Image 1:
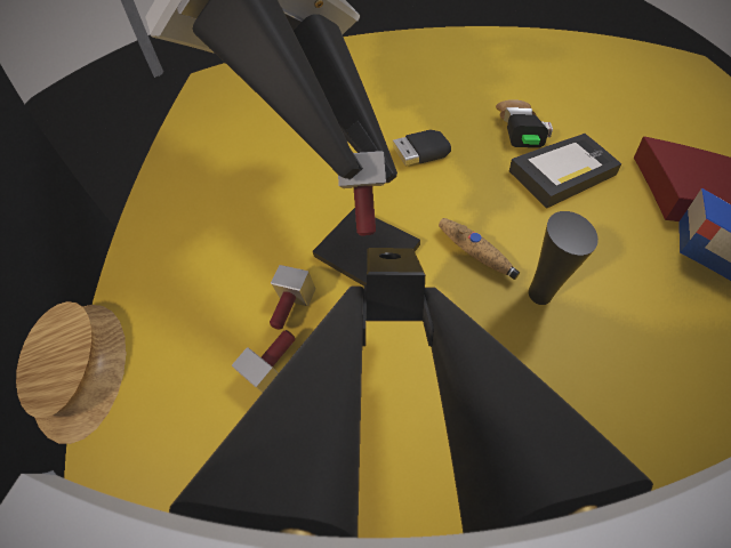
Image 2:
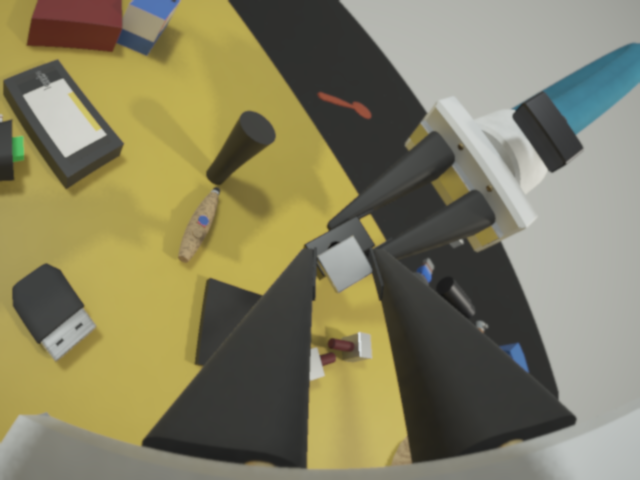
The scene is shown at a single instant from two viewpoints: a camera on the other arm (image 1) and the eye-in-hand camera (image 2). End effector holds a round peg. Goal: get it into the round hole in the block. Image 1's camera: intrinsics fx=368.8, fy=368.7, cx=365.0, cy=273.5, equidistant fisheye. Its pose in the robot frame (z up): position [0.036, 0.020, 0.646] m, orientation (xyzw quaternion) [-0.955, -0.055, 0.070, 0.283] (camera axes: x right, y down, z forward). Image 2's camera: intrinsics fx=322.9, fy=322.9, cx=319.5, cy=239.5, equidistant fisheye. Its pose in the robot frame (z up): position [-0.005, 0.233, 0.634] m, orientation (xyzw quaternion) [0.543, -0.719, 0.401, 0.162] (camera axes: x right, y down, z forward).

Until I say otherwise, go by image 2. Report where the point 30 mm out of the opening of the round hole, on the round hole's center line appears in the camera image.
(347, 233)
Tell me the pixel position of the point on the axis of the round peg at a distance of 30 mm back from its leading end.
(345, 264)
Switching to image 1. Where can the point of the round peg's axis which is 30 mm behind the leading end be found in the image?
(360, 157)
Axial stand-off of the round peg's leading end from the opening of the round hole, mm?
6.8 mm
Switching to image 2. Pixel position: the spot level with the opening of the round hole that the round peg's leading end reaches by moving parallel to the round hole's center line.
(335, 269)
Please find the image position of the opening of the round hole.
(336, 249)
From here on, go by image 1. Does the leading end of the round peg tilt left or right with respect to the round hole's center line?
right
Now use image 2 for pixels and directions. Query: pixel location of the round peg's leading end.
(337, 267)
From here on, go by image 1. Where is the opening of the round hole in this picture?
(390, 256)
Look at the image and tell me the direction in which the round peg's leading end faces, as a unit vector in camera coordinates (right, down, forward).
[0.08, 0.98, 0.19]
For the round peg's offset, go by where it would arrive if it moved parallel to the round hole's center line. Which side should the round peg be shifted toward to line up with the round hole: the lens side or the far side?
the lens side
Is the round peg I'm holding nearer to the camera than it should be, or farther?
It's farther than it should be.
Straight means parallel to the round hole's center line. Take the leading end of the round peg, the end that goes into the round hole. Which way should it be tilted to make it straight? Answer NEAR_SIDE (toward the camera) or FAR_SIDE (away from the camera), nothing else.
FAR_SIDE
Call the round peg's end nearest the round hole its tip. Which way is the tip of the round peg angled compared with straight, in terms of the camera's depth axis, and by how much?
Toward the camera, 7°
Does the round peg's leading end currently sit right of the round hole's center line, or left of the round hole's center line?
left
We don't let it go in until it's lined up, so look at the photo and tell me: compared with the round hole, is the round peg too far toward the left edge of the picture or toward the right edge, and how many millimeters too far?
Toward the left edge, 9.1 mm
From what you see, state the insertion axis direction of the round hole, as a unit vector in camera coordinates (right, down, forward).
[-0.01, 0.95, 0.31]
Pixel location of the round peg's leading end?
(366, 234)
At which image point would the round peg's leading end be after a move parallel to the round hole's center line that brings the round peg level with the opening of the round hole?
(366, 251)
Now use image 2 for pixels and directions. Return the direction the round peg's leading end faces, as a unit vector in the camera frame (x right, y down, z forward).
[-0.05, 0.12, 0.99]
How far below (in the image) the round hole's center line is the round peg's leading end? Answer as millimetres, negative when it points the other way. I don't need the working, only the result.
10.7
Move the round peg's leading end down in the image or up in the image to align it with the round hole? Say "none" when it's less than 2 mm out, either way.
up
